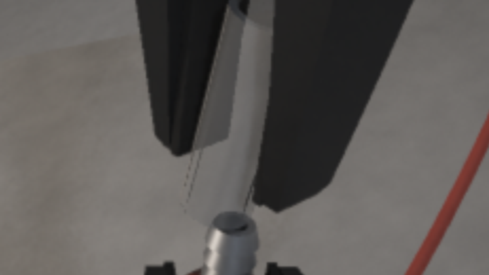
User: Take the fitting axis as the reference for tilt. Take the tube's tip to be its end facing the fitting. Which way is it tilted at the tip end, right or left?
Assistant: left
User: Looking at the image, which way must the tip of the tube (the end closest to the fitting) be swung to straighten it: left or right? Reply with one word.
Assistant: right
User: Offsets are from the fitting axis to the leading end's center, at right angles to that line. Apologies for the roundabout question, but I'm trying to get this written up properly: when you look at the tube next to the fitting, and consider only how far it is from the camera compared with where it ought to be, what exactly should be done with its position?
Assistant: Move it closer to the camera
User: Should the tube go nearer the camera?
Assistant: Yes
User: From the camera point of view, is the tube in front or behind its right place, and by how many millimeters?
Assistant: Behind, 2 mm
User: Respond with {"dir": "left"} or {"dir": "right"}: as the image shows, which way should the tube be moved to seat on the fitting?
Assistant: {"dir": "right"}
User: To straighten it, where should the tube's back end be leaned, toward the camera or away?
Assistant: It should be leaned away from the camera.
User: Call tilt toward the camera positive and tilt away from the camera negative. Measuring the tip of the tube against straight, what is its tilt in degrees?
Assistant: -7°
